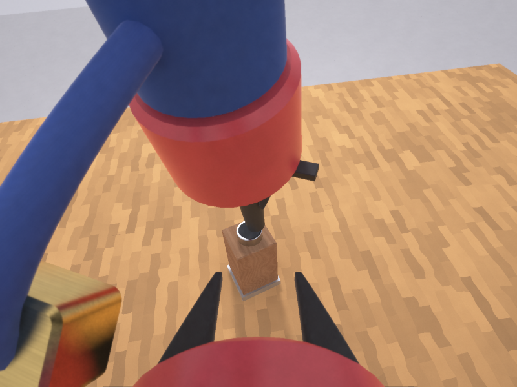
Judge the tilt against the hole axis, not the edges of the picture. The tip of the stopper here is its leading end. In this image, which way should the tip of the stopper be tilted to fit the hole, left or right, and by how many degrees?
Left, 5 degrees
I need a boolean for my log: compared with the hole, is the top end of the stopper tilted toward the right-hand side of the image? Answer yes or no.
no
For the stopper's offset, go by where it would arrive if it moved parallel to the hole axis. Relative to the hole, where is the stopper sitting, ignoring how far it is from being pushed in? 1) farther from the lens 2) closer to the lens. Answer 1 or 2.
1
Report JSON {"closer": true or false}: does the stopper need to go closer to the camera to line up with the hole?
{"closer": true}
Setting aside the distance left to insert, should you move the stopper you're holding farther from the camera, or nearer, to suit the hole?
Nearer
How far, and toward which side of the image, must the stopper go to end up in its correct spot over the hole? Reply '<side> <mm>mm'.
left 5.9mm
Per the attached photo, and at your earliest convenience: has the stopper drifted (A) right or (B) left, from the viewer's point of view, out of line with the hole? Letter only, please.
A
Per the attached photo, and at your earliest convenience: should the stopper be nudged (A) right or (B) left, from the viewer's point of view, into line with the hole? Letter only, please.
B
